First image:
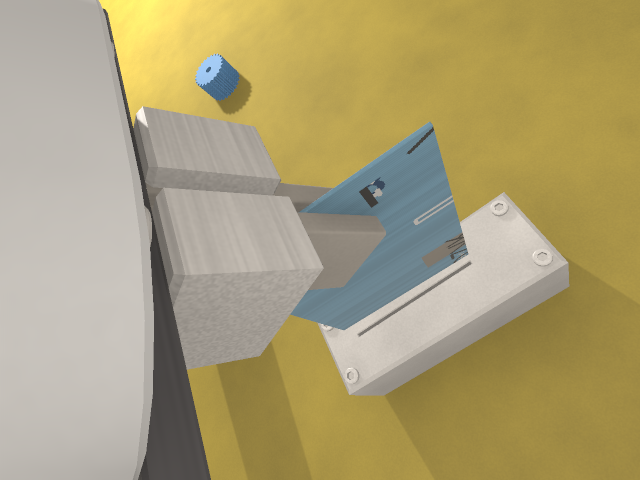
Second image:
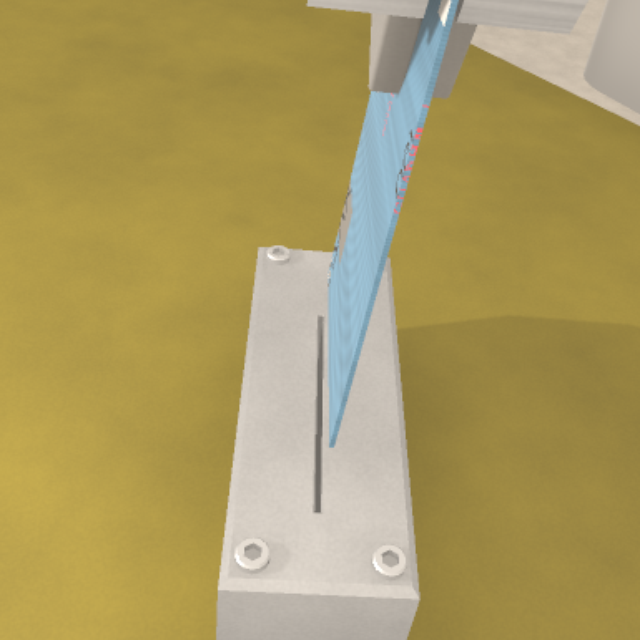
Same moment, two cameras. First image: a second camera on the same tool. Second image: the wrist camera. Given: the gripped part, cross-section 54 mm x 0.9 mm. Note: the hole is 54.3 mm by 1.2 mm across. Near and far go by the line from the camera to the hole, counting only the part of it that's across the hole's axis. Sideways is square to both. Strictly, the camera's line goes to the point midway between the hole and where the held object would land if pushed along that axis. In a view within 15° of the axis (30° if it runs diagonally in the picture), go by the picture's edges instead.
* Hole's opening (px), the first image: [412, 300]
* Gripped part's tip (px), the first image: [403, 292]
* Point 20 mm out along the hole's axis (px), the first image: [394, 289]
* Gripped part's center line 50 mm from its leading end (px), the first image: [363, 258]
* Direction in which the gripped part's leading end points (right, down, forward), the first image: [0.39, 0.30, 0.87]
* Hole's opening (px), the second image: [319, 401]
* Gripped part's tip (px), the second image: [330, 349]
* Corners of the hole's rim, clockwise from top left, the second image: [318, 317], [323, 318], [321, 506], [314, 506]
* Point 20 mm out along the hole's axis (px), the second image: [329, 335]
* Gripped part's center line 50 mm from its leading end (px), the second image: [385, 132]
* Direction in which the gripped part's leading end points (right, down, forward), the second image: [-0.20, 0.83, 0.52]
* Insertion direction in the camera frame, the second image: [-0.12, 0.79, 0.61]
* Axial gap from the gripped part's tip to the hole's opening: 14.4 mm
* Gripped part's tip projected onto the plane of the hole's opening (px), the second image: [323, 396]
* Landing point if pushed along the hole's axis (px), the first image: [415, 300]
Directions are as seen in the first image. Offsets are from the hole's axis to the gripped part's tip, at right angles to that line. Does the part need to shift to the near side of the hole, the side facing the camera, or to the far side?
far
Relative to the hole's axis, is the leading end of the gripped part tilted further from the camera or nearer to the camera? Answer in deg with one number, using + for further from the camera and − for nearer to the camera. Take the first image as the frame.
7
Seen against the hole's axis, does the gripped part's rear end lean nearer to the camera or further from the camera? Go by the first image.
Nearer
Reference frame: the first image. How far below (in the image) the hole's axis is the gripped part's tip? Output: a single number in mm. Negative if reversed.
-0.9
